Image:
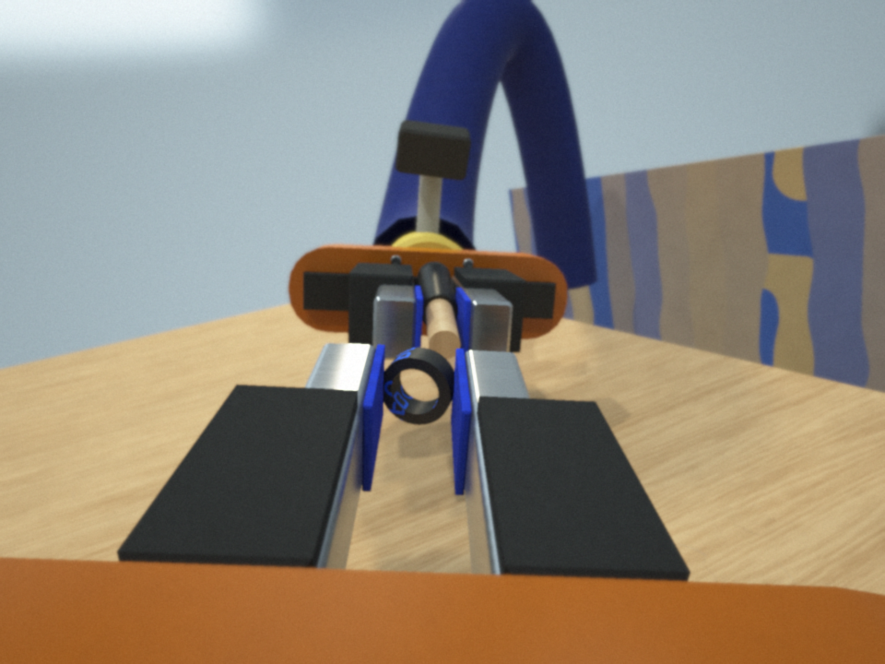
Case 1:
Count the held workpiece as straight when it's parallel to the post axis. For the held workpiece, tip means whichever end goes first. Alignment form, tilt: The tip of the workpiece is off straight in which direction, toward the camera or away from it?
The tip is off straight by 4.0° away from the camera.

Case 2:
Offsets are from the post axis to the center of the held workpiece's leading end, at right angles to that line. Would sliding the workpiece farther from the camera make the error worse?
No

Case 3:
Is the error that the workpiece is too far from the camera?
No

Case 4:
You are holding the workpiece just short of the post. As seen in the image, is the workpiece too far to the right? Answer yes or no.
No

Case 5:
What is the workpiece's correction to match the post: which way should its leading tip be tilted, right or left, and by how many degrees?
Left, 17.1 degrees
